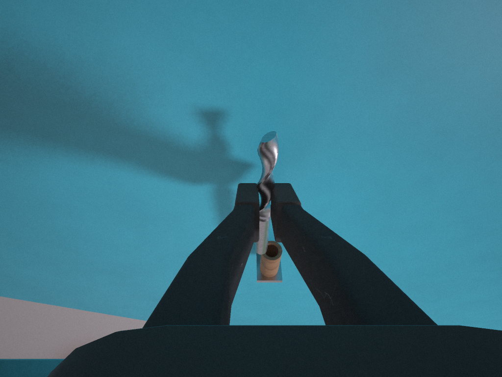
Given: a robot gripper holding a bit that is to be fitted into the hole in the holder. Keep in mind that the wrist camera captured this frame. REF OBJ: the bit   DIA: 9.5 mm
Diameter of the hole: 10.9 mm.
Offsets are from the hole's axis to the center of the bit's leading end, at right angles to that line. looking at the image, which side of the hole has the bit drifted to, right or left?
left

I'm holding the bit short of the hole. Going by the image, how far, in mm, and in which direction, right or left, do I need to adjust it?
8 mm, right

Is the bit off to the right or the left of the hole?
It's off to the left.

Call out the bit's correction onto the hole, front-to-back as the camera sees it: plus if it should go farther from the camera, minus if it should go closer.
+6 mm
